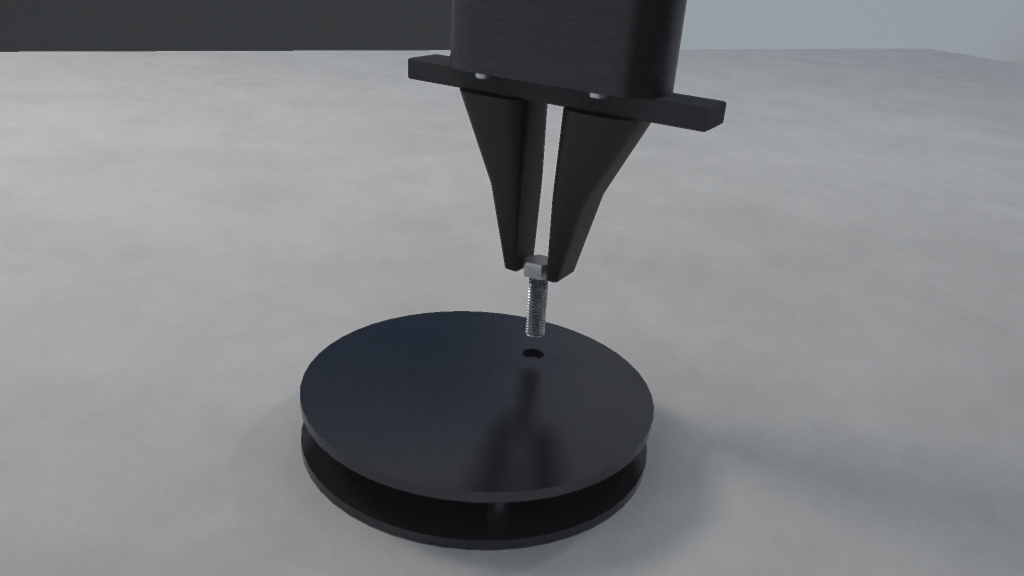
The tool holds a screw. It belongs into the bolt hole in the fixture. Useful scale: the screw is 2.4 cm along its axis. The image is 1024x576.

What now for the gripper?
It's lined up and straight, so guide it straight in.
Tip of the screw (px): (534,334)
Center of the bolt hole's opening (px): (533,353)
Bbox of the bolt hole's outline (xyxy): [522, 348, 544, 359]
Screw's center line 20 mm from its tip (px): (539,273)
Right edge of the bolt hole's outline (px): (544,354)
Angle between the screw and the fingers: 1°
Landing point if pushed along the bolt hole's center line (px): (533,353)
